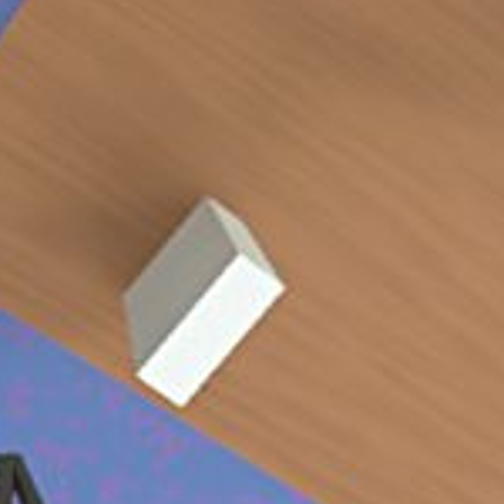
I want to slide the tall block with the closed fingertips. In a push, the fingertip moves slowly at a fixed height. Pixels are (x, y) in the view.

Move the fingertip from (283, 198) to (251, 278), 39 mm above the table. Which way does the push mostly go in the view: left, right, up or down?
down

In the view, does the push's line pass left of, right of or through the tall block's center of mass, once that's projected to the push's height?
Right of it

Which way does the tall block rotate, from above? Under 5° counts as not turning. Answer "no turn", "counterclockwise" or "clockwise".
clockwise
